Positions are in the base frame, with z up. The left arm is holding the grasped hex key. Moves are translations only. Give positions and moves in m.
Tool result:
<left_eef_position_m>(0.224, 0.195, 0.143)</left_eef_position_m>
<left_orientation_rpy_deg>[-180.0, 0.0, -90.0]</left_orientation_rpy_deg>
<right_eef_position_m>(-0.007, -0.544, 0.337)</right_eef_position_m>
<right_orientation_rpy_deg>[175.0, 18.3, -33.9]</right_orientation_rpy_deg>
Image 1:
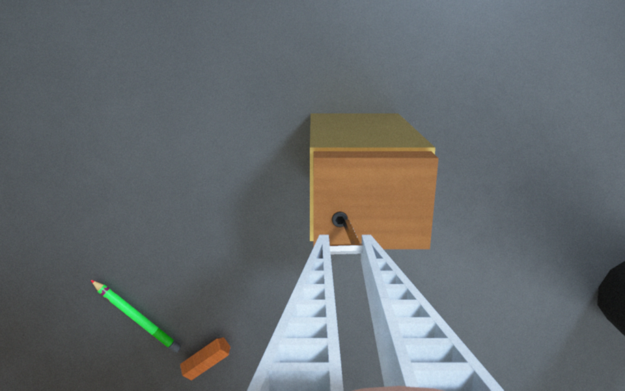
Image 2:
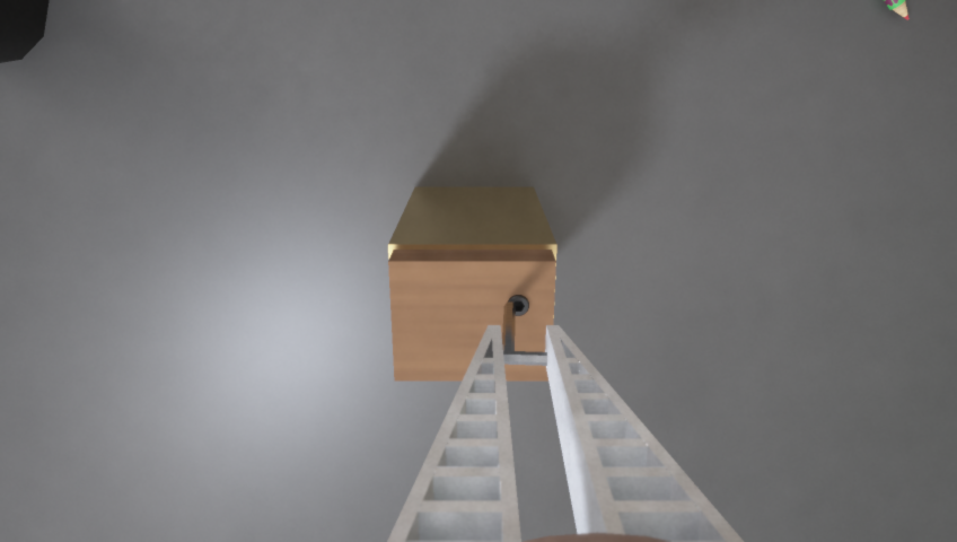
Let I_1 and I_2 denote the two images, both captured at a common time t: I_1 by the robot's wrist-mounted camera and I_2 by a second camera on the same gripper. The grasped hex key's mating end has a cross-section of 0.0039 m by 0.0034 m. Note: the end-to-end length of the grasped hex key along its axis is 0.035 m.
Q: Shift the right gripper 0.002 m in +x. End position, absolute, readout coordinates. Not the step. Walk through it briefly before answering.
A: Now at (-0.007, -0.544, 0.337)
Move by (0.002, 0.000, 0.000)
x: -0.007 + 0.002 = -0.005
y: -0.544 + 0.000 = -0.544
z: 0.337 + 0.000 = 0.337
Answer: (-0.005, -0.544, 0.337)
